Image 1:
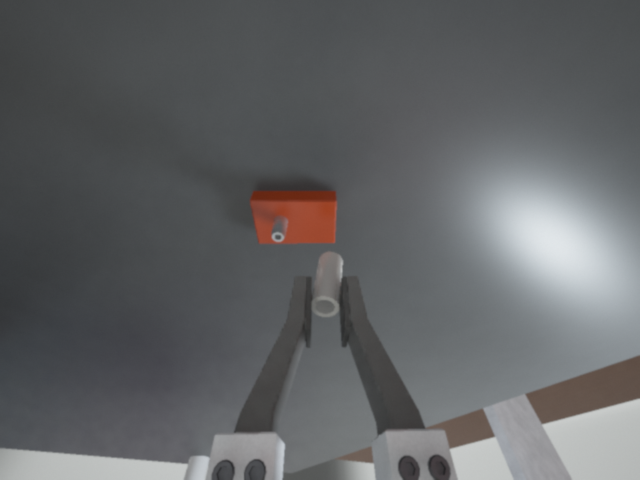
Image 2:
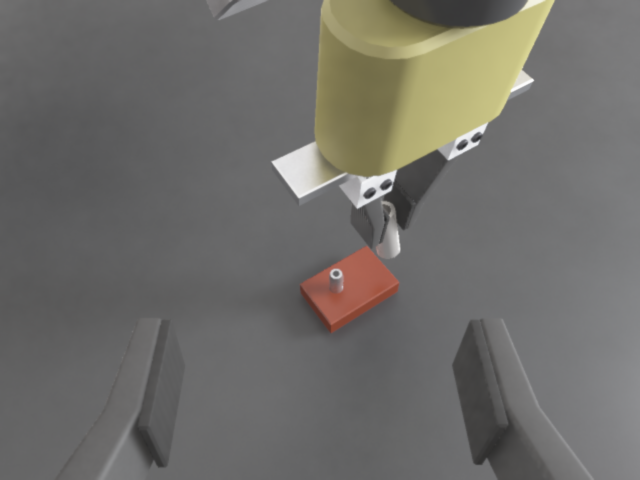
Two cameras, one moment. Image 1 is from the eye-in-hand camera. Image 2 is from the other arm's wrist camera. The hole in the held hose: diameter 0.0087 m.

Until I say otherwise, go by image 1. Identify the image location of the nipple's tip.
(277, 237)
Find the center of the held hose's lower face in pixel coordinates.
(330, 260)
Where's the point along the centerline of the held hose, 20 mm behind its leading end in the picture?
(327, 286)
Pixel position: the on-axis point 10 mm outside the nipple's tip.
(275, 249)
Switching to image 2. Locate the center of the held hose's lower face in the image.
(388, 249)
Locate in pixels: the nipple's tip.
(336, 273)
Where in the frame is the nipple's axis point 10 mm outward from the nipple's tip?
(336, 264)
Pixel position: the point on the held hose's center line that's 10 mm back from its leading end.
(386, 238)
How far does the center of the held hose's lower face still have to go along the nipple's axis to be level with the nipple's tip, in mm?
10.0 mm
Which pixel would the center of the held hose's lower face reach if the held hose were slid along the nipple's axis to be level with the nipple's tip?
(386, 259)
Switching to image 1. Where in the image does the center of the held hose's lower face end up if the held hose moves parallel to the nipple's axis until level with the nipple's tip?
(330, 248)
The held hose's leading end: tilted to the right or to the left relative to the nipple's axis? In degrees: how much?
7.5° right
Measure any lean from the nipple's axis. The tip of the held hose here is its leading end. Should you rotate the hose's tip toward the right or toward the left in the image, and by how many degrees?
Toward the left, 7.5°
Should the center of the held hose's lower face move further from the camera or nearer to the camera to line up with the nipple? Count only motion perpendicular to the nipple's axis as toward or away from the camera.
Nearer
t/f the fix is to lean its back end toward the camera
false
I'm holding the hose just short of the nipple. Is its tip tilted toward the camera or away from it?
Away from the camera.
